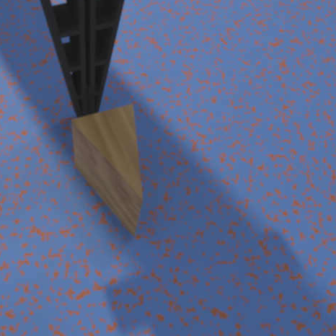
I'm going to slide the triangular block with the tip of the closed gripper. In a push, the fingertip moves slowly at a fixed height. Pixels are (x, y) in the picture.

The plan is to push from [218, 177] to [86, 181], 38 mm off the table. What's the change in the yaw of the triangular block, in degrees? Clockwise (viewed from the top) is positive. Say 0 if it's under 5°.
58
